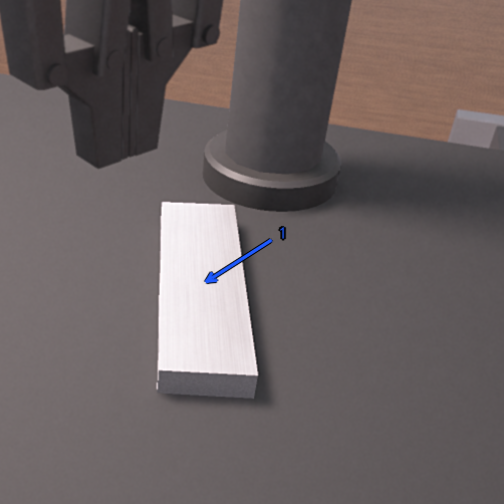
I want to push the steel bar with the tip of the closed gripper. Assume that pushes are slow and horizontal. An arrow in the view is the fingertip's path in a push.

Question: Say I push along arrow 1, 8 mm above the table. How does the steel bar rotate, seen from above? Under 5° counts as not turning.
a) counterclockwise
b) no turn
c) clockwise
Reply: a
